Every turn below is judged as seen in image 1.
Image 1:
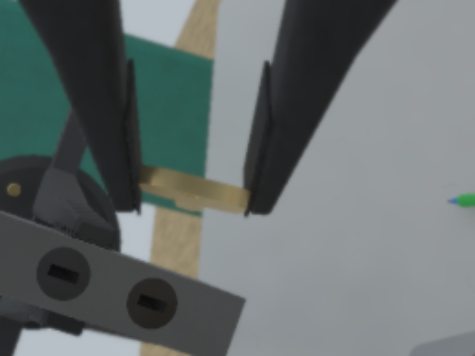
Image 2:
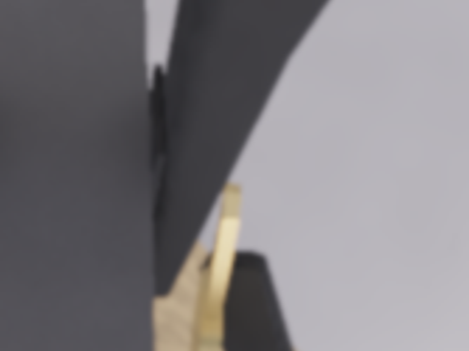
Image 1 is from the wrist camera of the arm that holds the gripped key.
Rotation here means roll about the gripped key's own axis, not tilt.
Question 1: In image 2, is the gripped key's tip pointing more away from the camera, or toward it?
Toward
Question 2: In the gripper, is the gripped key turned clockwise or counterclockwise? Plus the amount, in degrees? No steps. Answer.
Clockwise, 13°
